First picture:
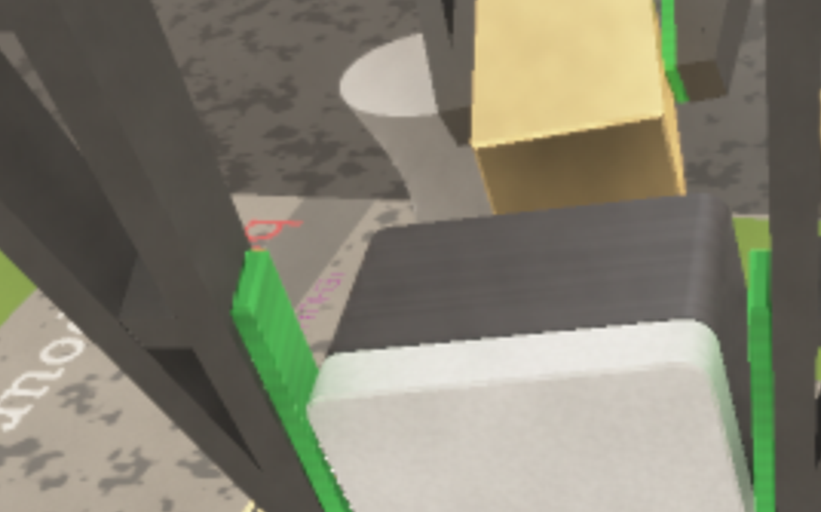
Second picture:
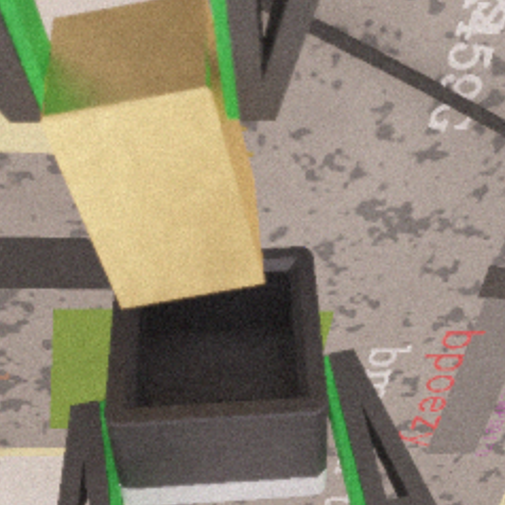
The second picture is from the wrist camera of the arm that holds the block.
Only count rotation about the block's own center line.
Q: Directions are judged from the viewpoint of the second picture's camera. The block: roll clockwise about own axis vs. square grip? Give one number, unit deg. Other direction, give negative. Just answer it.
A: -6
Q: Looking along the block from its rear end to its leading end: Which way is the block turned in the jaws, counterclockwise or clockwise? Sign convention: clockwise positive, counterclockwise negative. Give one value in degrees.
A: -6
